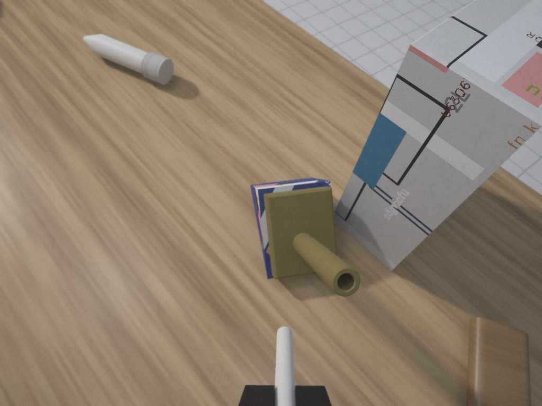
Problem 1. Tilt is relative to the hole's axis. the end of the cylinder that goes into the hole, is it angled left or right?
right
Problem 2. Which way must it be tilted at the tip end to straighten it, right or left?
left
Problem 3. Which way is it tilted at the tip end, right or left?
right
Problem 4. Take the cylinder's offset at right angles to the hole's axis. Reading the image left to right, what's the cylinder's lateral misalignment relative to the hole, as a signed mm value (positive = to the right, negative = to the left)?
-17 mm
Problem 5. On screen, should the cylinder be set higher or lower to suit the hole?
higher
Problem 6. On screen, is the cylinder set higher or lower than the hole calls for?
lower
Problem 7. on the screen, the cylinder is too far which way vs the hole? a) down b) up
a
